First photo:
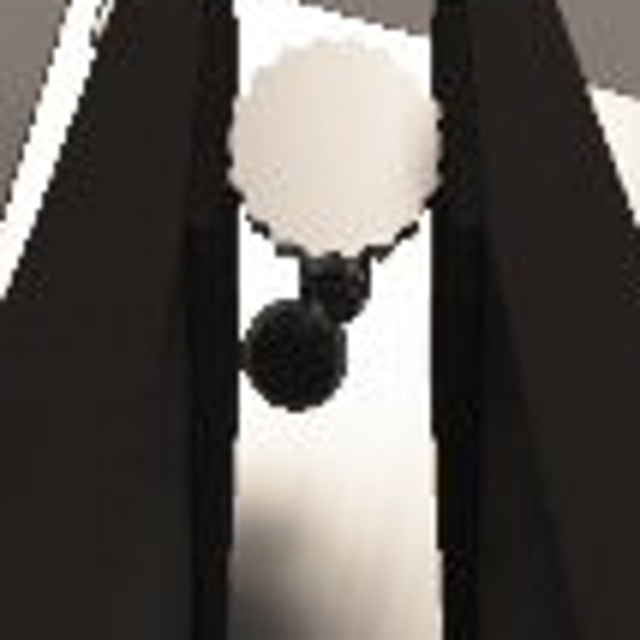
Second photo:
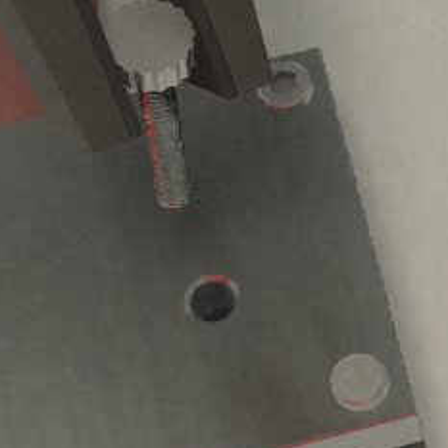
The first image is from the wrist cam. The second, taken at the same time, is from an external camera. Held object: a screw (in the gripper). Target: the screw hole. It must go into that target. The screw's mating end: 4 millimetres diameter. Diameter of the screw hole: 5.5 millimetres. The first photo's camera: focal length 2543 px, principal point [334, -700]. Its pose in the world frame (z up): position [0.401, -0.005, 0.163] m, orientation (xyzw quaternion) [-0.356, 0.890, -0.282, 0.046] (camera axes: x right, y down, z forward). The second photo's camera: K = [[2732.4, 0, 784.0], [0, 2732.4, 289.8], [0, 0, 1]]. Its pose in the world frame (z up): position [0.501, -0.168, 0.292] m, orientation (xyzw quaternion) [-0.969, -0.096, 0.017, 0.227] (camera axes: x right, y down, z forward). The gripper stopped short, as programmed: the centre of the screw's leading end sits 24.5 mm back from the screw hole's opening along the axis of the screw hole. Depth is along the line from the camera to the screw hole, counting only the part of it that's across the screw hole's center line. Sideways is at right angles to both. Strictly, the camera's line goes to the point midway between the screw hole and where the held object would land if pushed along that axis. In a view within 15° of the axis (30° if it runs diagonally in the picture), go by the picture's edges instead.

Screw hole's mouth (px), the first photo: [296, 353]
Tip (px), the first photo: [335, 290]
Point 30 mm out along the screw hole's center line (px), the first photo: [356, 245]
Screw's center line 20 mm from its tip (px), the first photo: [335, 202]
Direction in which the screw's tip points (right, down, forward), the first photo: [0.00, 0.54, 0.84]
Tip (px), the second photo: [172, 194]
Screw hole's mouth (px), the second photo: [211, 299]
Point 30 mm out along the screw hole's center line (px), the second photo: [163, 180]
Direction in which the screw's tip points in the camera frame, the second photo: [-0.11, 0.50, 0.86]
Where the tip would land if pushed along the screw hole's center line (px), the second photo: [211, 290]
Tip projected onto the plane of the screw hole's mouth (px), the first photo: [288, 372]

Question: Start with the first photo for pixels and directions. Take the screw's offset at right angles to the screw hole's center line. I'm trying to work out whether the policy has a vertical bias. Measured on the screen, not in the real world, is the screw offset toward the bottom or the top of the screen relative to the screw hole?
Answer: Bottom

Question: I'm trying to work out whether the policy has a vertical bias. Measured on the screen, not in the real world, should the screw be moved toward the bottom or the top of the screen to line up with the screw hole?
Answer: Top

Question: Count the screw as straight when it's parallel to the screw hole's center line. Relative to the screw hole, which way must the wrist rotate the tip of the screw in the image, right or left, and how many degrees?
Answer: Left, 7 degrees

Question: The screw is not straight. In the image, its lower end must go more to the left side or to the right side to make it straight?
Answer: left

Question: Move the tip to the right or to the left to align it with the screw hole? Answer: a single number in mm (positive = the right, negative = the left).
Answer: 0.5

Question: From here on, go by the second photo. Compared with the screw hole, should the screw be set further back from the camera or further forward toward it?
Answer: Further forward

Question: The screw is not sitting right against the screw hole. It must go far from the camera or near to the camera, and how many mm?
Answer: Near to the camera, by 1.2 mm.
